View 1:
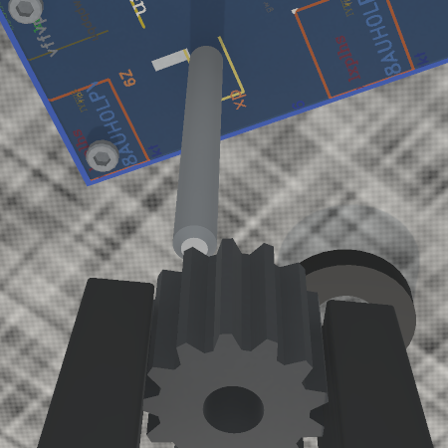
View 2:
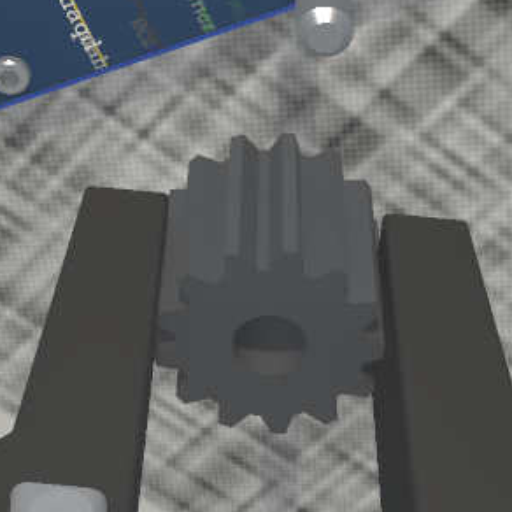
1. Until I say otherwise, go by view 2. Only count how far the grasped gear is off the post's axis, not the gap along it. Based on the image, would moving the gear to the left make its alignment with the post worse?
Yes

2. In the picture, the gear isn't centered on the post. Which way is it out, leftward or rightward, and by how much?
Leftward, 6.3 mm

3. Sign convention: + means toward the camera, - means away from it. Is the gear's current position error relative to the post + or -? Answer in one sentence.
The error is -.

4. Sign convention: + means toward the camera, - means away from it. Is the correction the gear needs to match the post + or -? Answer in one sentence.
The correction is +.

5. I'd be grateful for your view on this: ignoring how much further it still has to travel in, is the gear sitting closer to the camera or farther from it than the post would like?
farther
